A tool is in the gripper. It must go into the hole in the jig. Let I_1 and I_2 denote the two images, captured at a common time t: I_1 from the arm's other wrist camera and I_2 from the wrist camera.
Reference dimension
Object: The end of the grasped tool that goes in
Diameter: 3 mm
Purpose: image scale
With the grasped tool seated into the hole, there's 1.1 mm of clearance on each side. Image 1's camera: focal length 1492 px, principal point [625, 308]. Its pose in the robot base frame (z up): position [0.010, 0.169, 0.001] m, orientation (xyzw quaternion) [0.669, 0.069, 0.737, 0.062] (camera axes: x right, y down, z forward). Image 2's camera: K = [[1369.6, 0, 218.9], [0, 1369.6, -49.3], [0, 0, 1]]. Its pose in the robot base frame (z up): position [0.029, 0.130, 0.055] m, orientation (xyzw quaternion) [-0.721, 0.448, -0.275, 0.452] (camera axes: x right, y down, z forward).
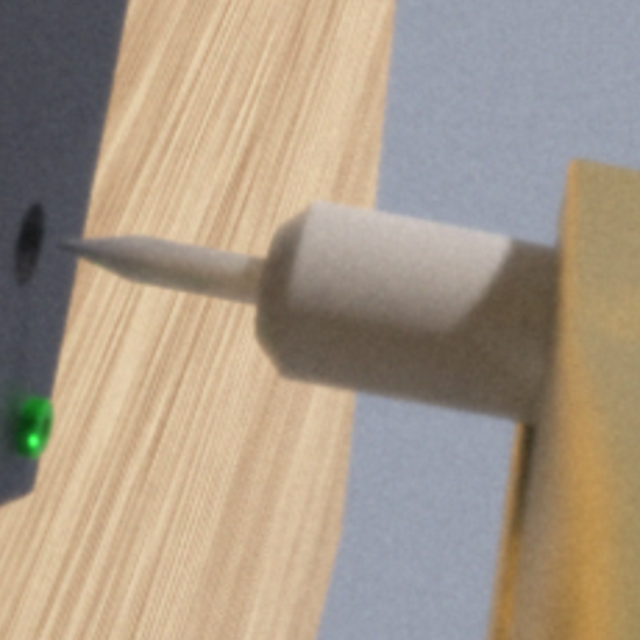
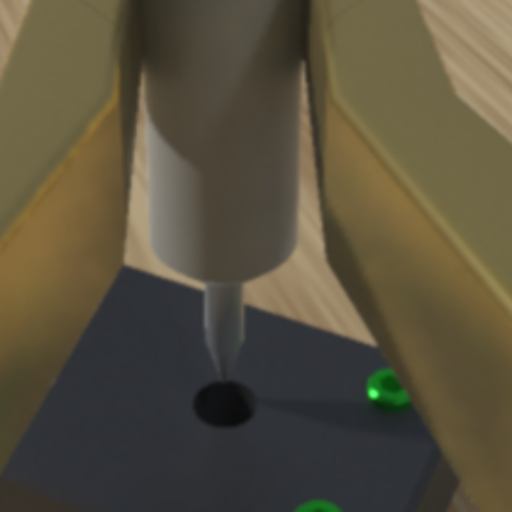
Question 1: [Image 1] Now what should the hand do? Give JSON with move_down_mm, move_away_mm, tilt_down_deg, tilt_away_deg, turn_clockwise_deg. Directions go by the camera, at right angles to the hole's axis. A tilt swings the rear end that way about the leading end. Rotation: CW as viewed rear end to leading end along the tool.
{"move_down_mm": 0.4, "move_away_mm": -0.8, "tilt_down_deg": 0, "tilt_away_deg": 0, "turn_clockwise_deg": 0}
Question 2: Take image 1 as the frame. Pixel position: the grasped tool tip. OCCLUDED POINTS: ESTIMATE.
[60, 244]
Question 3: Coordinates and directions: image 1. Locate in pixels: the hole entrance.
[29, 245]
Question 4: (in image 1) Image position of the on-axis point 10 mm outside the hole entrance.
[194, 276]
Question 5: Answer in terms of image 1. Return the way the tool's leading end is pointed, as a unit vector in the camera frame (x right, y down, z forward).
[-0.98, -0.19, -0.10]
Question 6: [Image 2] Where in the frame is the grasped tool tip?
[224, 381]
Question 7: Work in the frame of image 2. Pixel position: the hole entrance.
[225, 403]
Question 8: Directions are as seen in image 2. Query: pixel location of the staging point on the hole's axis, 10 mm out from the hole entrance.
[224, 307]
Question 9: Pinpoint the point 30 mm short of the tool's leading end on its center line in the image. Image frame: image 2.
[222, 62]
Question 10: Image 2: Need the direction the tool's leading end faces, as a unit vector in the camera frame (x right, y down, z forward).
[0.01, 0.90, 0.44]
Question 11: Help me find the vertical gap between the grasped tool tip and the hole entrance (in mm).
1.6 mm
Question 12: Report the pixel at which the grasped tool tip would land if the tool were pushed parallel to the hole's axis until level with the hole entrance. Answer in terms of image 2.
[224, 395]
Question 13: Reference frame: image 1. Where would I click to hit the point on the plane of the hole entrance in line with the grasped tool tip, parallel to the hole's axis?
[34, 239]
